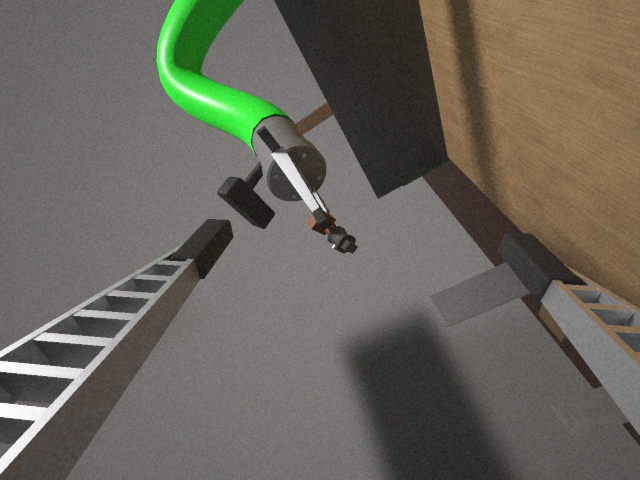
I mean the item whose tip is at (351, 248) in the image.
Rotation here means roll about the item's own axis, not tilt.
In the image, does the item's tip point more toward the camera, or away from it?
toward

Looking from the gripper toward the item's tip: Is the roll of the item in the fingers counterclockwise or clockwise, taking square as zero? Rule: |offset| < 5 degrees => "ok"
clockwise

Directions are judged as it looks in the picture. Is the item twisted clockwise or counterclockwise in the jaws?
counterclockwise
